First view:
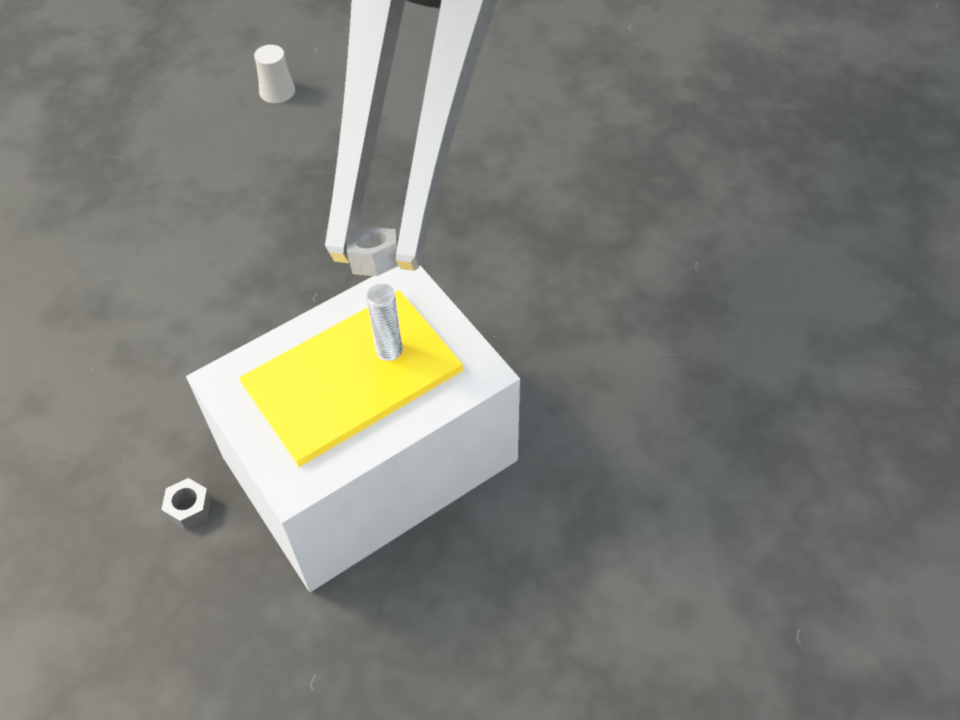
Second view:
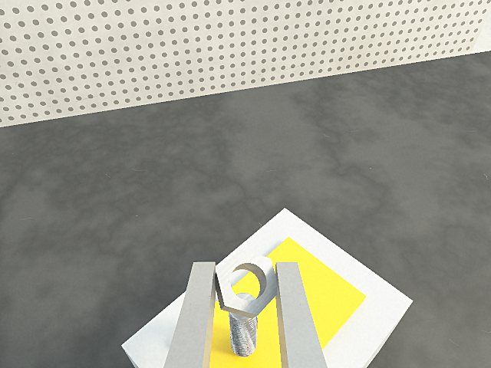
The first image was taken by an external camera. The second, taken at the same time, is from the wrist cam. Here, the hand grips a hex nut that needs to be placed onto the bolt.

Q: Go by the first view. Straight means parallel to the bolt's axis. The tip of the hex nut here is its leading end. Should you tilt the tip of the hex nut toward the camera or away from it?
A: away
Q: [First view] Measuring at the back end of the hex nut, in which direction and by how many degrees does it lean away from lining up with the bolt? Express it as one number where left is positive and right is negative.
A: +4°
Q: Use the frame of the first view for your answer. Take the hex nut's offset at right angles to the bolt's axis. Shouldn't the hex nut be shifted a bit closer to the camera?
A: Yes
